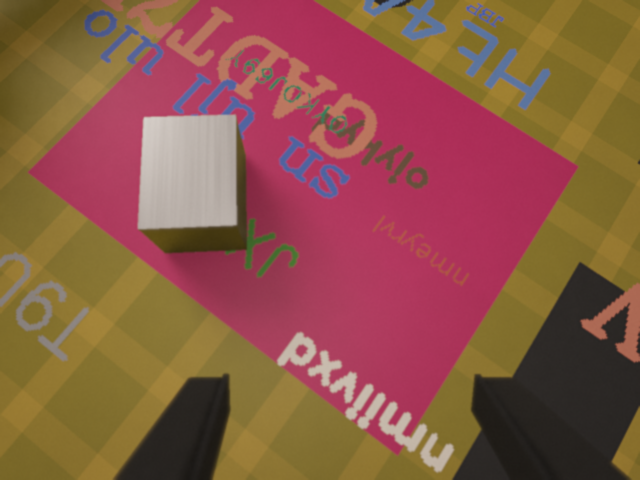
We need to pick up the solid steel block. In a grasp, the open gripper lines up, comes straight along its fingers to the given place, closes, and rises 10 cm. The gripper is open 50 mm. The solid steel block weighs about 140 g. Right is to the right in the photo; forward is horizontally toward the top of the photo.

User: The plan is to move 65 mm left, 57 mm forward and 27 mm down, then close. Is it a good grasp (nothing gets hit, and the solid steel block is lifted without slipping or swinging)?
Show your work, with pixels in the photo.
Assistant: Open fingertips: (26, 183) and (202, 185)
Their height above the table: 7 mm
Way in: a finger hits the solid steel block at (188, 213).
Answer: No
